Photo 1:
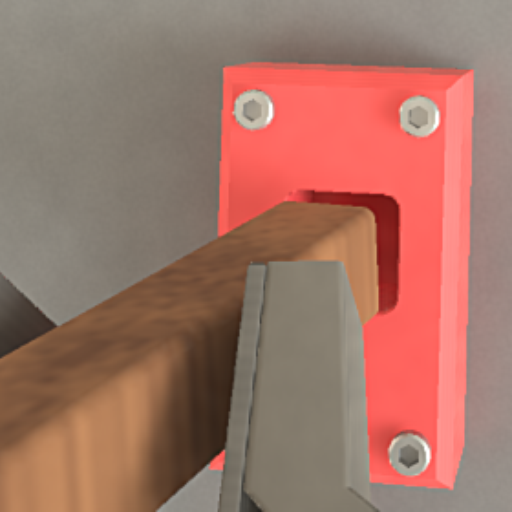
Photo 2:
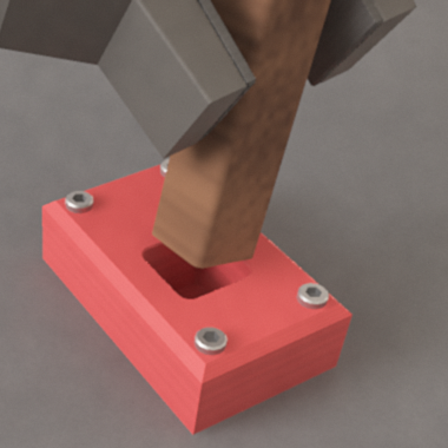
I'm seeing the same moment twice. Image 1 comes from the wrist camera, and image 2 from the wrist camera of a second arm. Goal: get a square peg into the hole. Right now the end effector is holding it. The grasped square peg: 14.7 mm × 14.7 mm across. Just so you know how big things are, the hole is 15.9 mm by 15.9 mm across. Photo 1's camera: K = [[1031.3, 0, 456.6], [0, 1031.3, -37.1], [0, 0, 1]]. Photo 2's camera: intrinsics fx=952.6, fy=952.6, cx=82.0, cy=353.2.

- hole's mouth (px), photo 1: x=340, y=251
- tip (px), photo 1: x=326, y=258
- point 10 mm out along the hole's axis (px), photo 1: x=322, y=269
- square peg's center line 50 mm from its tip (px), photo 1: x=54, y=451
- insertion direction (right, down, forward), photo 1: [0.12, 0.04, 0.99]
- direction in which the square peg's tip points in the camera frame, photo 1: [0.36, -0.07, 0.93]
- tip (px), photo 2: x=202, y=244
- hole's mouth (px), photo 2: x=196, y=262
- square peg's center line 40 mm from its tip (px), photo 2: x=259, y=29
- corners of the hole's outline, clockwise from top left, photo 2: x=138, y=251, x=205, y=225, x=255, y=272, x=186, y=301
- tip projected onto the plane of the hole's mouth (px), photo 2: x=200, y=260
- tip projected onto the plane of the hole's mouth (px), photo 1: x=333, y=251
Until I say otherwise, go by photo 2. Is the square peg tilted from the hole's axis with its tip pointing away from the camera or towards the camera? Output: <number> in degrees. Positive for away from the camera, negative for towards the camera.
-15
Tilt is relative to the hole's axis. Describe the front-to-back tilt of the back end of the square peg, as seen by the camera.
Leaning away from the camera
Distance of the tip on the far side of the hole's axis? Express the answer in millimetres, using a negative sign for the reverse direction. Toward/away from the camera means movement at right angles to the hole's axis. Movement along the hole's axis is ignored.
+0.7
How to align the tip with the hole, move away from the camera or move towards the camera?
towards
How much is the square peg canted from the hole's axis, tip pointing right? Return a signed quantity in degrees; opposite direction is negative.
-6
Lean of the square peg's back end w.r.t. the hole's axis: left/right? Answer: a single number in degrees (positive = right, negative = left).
+6
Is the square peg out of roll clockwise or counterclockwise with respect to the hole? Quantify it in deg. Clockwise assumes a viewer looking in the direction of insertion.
counterclockwise, 2°
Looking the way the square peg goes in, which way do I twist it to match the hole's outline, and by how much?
Clockwise, 2°
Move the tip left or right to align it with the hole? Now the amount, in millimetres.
left, 0.6 mm
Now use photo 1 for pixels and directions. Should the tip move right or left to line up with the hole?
right
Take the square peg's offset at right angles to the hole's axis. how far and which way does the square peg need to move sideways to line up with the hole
0.9 mm right
